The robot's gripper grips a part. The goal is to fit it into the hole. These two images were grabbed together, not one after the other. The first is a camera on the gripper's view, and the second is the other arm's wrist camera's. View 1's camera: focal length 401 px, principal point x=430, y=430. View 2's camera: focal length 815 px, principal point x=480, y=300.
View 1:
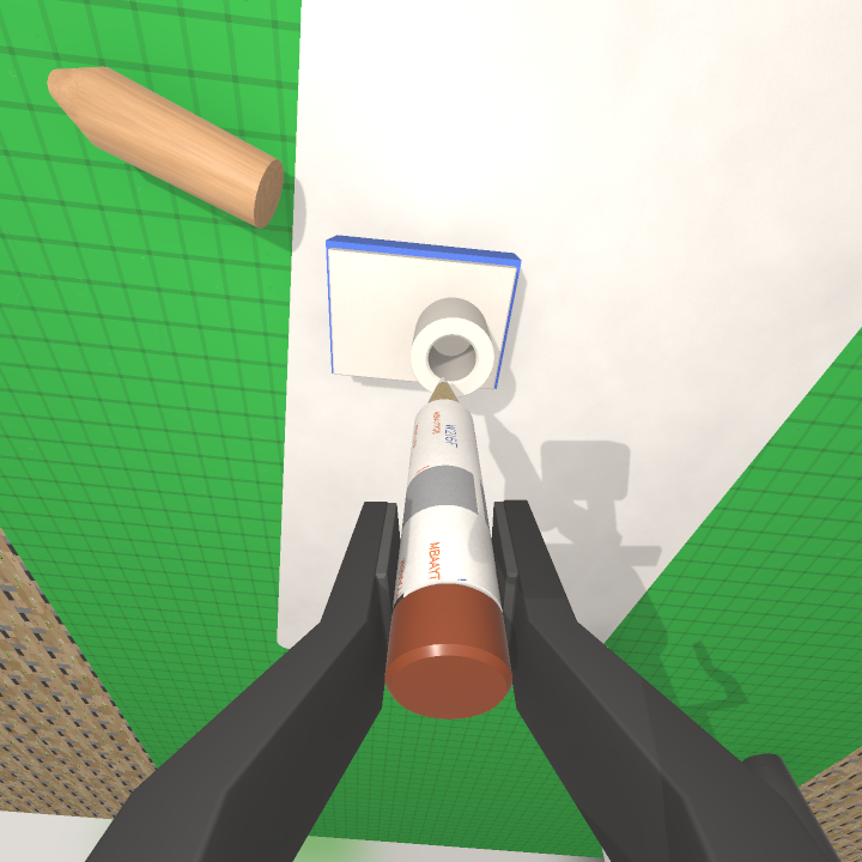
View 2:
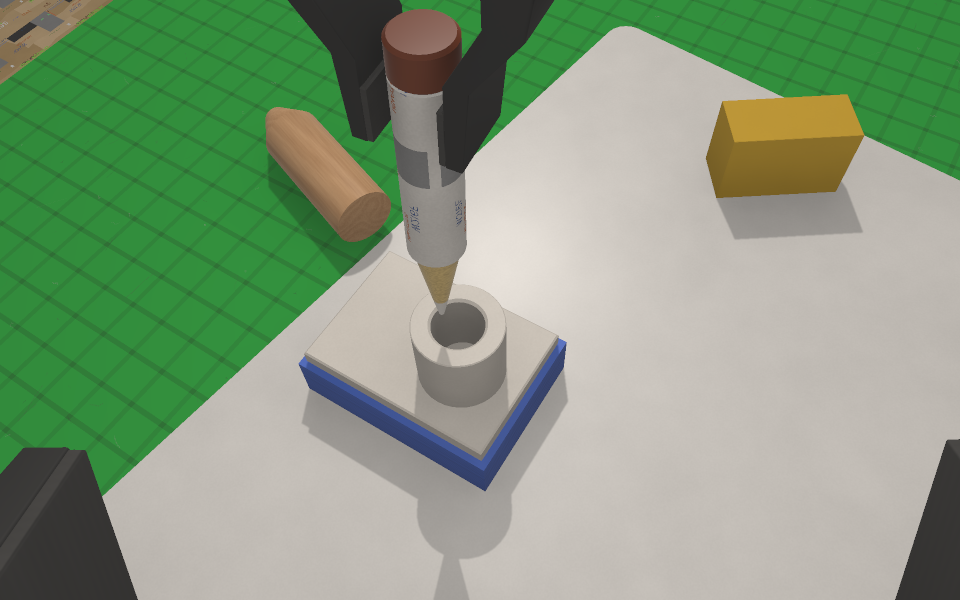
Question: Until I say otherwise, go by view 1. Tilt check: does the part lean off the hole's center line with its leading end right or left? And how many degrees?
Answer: left, 1°
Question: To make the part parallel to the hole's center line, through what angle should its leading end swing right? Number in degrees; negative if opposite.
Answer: 1
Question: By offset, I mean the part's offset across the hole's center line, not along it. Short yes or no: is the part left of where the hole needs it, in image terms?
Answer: Yes
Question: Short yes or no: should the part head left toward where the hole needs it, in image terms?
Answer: No
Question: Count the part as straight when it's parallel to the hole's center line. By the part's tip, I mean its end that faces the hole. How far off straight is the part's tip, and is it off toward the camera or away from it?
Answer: 2°, away from the camera
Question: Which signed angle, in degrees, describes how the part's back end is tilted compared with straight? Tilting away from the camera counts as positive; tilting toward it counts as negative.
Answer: -2°
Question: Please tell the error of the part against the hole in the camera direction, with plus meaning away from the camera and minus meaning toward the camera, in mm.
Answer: +3.7 mm
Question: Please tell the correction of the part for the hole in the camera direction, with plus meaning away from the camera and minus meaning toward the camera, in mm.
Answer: -3.7 mm
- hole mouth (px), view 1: x=452, y=360
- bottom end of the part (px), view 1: x=443, y=379
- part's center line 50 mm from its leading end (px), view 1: x=444, y=444
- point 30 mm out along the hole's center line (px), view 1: x=453, y=391
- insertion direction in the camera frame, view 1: [0.03, -0.53, 0.85]
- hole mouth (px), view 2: x=457, y=324
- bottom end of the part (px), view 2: x=441, y=312
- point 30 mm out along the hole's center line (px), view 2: x=452, y=277
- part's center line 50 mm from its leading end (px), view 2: x=435, y=221
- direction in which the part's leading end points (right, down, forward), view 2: [0.00, 0.57, 0.82]
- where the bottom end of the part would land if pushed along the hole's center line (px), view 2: x=443, y=328
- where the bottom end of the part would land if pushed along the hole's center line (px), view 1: x=443, y=368
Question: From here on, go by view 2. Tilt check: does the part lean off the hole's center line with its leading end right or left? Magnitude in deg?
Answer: left, 2°
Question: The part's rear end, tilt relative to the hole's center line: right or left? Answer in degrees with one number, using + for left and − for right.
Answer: -2
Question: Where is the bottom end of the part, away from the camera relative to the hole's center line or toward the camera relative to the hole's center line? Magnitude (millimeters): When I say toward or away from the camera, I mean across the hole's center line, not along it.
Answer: toward, 1.2 mm
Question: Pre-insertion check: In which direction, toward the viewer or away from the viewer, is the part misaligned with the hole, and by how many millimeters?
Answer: Toward the viewer, 1.2 mm
